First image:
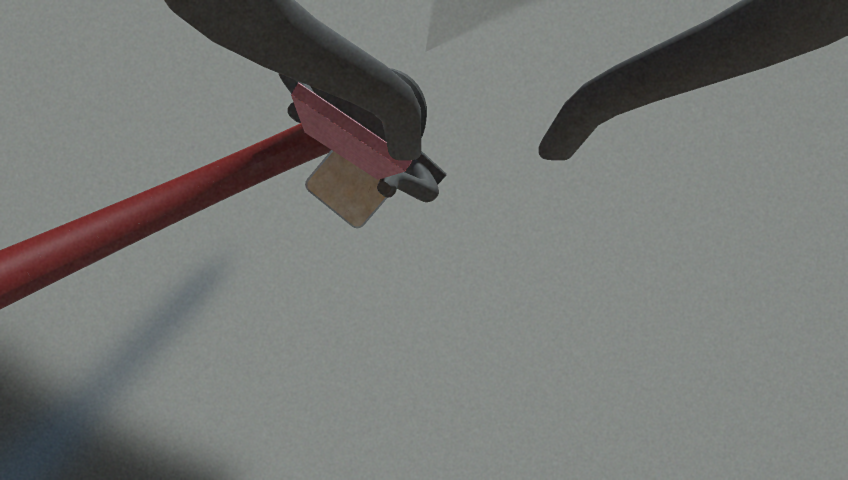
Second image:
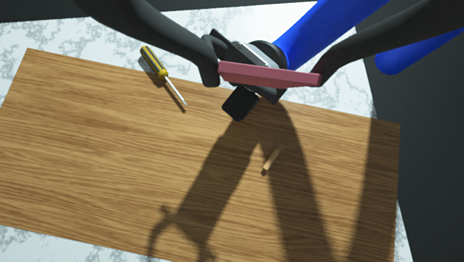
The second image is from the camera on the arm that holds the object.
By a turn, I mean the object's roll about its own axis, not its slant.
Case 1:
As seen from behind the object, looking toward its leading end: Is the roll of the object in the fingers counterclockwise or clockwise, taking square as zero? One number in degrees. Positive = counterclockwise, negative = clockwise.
-7.5
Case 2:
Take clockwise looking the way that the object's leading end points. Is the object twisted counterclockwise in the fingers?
no
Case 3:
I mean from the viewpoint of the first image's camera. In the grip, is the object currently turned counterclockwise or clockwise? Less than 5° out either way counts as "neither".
counterclockwise
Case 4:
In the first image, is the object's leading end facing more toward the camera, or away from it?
toward
